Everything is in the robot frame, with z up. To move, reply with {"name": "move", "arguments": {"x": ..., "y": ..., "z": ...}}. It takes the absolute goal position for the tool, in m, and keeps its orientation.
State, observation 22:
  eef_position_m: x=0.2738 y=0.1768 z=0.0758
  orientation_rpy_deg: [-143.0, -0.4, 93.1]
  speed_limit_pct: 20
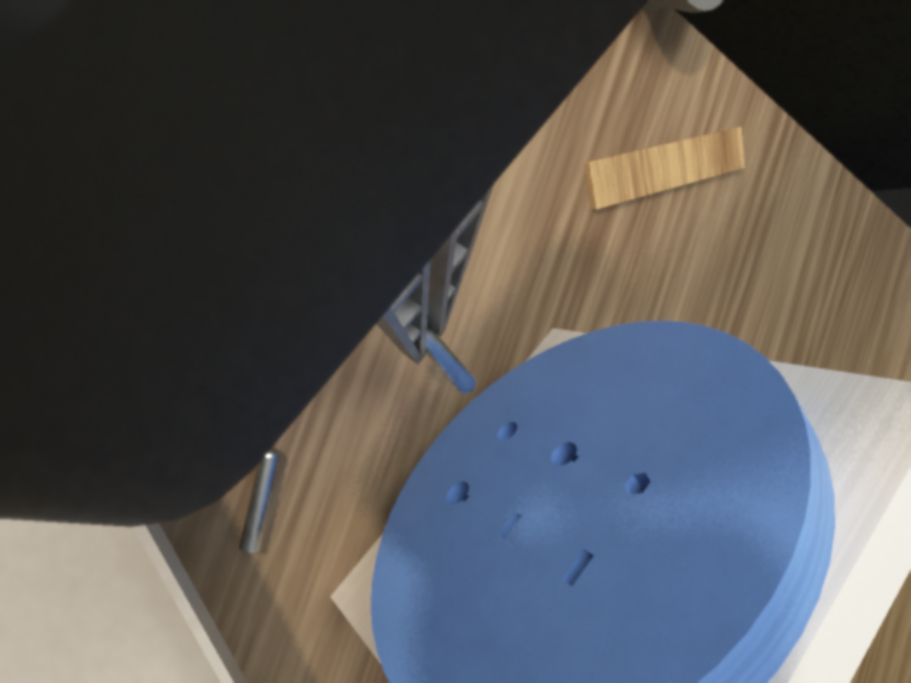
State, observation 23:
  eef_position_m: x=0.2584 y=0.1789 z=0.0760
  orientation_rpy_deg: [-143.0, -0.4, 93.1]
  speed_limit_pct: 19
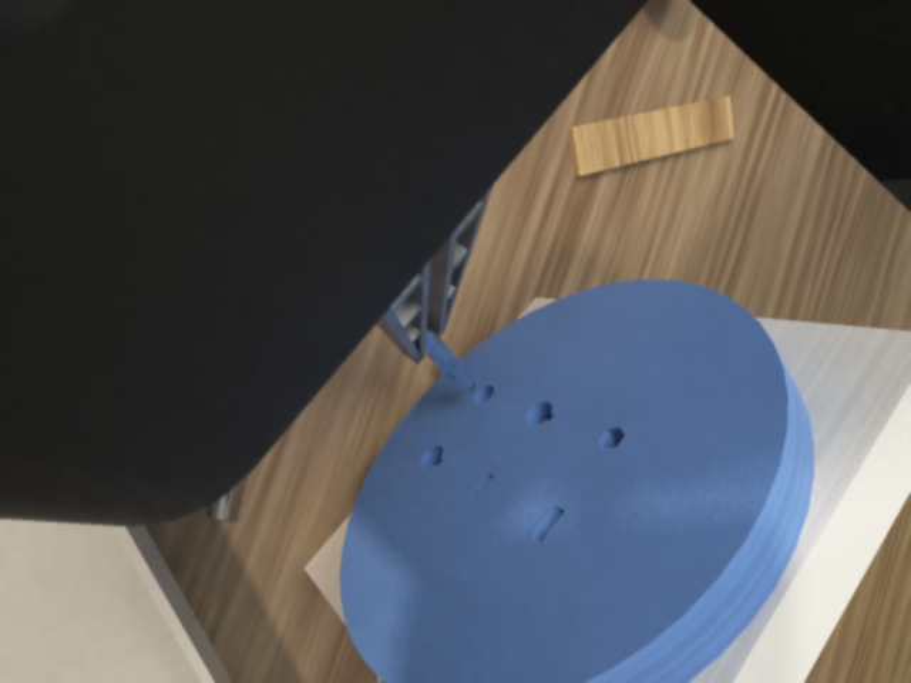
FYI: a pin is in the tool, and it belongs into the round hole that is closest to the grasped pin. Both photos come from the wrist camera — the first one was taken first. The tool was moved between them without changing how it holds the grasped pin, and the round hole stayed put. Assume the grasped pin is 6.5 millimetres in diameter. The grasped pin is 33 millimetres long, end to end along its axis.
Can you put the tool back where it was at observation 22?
{"name": "move", "arguments": {"x": 0.2738, "y": 0.1768, "z": 0.0758}}
